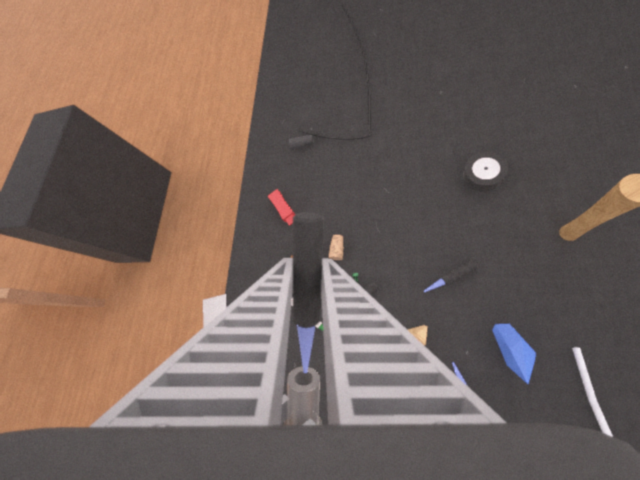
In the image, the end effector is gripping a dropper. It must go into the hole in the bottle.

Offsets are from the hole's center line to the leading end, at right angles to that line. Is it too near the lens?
Yes
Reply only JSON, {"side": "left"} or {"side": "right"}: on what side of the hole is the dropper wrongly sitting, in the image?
{"side": "right"}
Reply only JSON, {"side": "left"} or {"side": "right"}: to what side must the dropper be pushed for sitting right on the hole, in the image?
{"side": "left"}
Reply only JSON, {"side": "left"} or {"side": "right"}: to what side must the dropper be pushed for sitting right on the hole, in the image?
{"side": "left"}
